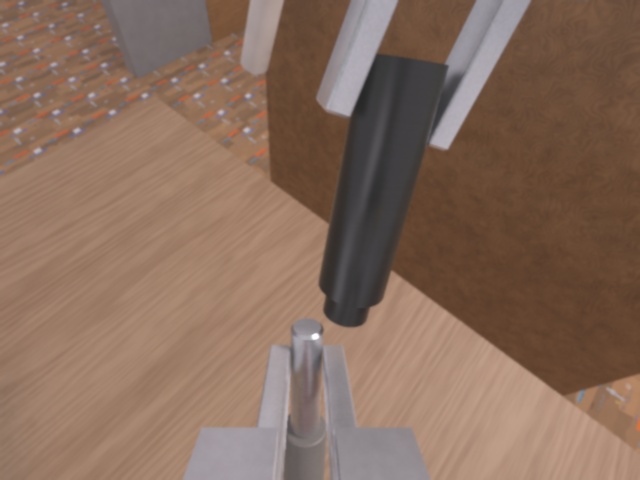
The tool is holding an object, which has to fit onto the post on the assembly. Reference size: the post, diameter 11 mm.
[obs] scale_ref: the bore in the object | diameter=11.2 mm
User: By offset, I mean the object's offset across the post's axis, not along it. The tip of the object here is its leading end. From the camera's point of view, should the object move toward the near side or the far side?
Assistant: Toward the near side.

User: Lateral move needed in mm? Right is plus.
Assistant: -12 mm

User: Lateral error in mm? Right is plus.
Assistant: 12 mm

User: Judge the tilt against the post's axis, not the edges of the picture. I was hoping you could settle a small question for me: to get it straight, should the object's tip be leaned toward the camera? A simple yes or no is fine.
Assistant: Yes

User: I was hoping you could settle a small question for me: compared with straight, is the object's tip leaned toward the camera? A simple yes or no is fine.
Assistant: No

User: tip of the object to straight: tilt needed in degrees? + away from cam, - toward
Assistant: -1.8°

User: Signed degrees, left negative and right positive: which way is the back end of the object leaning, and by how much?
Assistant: +7.4°

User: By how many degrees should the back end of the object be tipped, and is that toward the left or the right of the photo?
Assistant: 7.4°, toward the left.

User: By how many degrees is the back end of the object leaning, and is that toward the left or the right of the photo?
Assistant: 7.4°, toward the right.
